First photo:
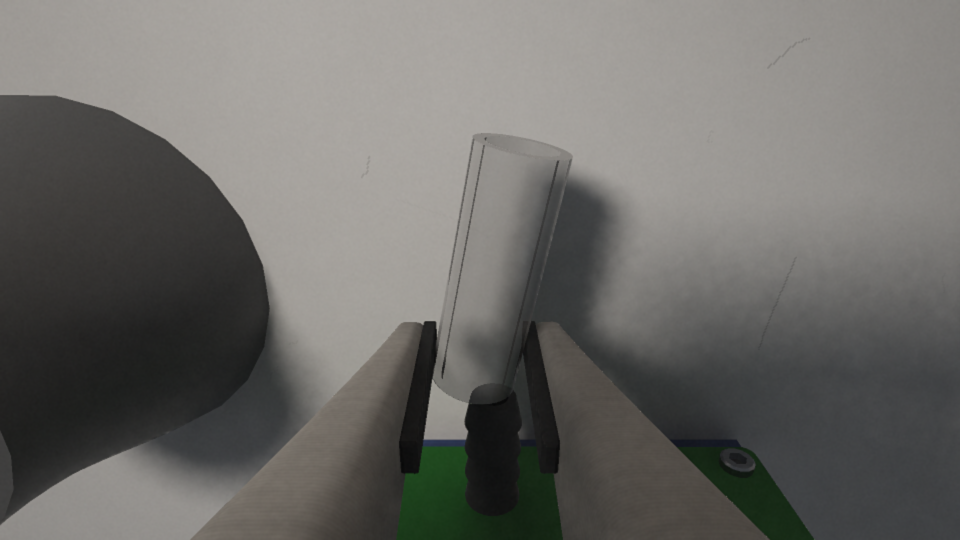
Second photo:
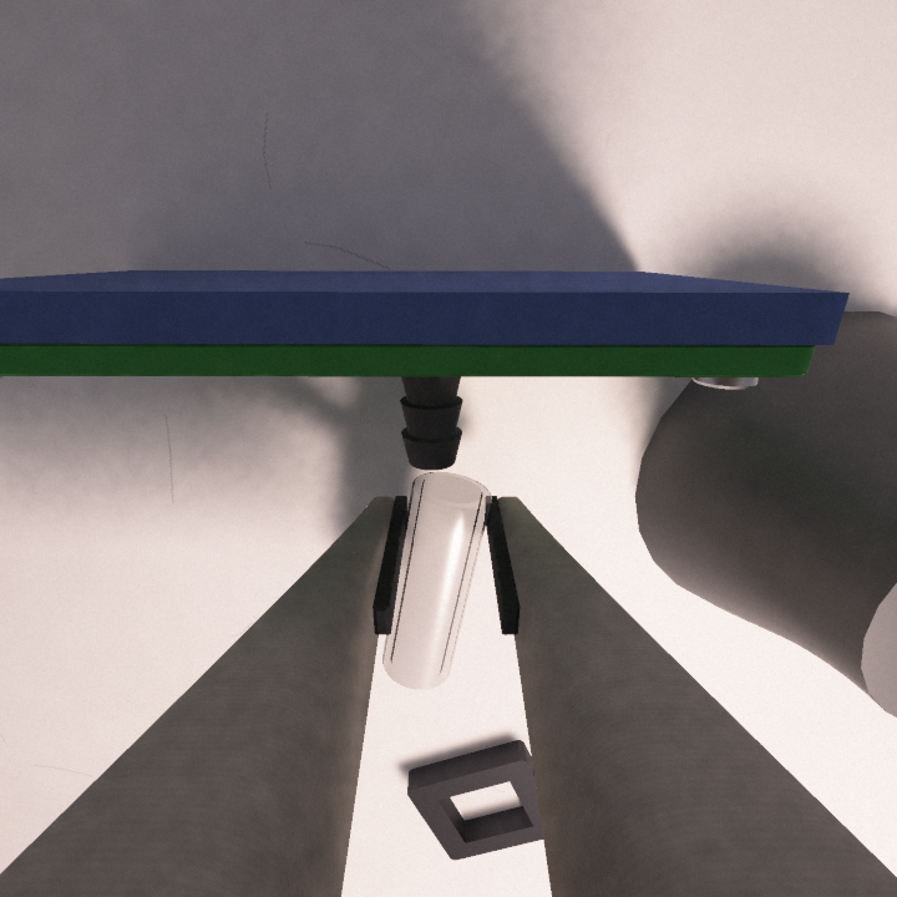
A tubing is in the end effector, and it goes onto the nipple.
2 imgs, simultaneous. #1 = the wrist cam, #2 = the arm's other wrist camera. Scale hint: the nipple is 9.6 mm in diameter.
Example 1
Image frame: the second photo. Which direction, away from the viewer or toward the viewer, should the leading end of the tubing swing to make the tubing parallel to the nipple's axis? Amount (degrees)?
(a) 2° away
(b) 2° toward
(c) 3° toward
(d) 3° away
b

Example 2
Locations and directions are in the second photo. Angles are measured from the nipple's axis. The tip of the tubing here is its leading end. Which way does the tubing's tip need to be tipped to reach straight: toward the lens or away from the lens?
Toward the lens, by 2°.

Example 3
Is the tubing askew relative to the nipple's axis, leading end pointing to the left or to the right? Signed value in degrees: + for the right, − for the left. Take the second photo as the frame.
10

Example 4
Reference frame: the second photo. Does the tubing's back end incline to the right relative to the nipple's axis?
No

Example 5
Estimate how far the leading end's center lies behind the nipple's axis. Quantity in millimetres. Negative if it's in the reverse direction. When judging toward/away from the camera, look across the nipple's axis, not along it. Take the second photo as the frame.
-1.2

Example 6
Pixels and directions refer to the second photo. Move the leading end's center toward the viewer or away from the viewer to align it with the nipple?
Away
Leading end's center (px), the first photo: (472, 377)
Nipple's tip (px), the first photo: (493, 396)
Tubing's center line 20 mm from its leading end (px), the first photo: (497, 263)
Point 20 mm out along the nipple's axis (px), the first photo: (495, 284)
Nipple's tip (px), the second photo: (432, 460)
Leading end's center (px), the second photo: (452, 488)
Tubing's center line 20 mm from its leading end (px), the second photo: (431, 588)
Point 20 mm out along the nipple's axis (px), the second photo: (433, 563)
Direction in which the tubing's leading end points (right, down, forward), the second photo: [0.18, -0.92, -0.35]
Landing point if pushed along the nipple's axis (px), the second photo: (452, 463)
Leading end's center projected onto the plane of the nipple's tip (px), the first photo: (472, 401)

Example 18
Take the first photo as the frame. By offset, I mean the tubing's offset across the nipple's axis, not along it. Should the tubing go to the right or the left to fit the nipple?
It should go to the right.
